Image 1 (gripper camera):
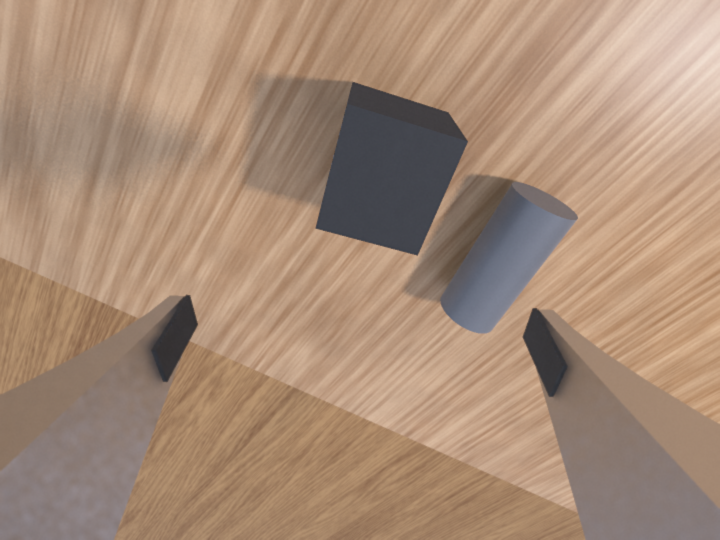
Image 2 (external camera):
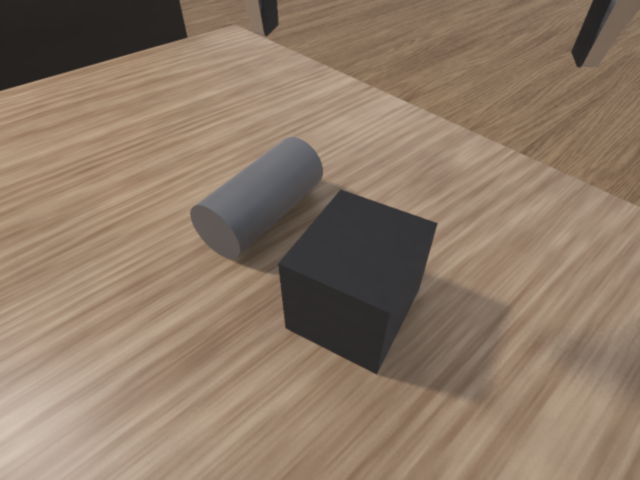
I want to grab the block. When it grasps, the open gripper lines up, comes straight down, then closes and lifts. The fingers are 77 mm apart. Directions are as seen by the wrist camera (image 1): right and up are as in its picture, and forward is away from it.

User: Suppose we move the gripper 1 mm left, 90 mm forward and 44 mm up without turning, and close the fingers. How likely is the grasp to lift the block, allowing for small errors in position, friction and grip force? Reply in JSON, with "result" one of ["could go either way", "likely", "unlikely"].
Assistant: {"result": "likely"}

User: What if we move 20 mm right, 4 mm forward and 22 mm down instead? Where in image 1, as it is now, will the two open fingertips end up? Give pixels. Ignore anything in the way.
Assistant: (286, 398) and (603, 410)

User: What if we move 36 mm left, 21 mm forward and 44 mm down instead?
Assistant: (97, 457) and (367, 468)
